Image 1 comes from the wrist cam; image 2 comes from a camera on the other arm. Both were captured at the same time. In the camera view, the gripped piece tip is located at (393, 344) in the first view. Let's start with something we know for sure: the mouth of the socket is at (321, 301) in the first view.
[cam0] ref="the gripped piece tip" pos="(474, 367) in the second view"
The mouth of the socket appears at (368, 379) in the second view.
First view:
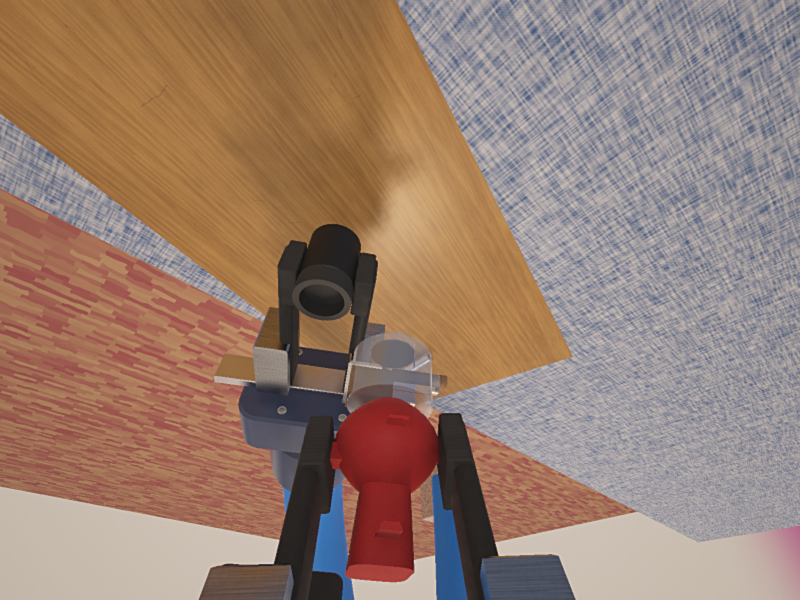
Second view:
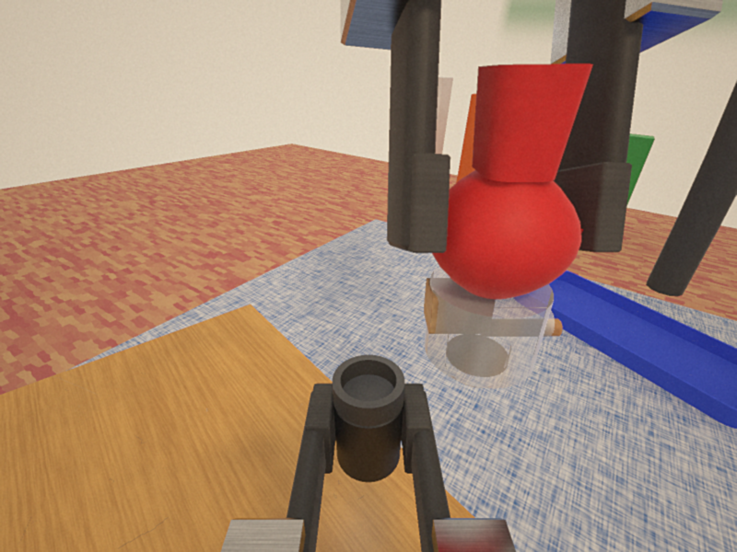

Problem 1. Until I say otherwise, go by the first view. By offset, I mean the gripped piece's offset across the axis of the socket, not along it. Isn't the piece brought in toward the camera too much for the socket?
No
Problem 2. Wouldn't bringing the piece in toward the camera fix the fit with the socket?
Yes
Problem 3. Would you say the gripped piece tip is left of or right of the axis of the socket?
Right
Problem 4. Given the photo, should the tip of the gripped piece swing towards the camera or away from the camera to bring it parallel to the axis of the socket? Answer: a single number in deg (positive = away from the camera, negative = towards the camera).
0
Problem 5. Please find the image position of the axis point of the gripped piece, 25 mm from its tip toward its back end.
(390, 396)
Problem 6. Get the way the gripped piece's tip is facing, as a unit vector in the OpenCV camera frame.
[0.04, -0.71, 0.70]
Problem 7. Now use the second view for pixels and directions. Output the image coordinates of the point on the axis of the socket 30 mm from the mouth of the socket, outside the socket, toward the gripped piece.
(368, 305)
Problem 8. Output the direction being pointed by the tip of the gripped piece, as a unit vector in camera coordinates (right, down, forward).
[0.00, 0.88, 0.48]
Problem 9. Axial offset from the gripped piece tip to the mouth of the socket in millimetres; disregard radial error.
11.6 mm
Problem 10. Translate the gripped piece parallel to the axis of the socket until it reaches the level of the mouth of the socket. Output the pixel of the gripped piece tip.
(469, 394)
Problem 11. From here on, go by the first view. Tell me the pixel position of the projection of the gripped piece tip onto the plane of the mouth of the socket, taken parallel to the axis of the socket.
(395, 323)
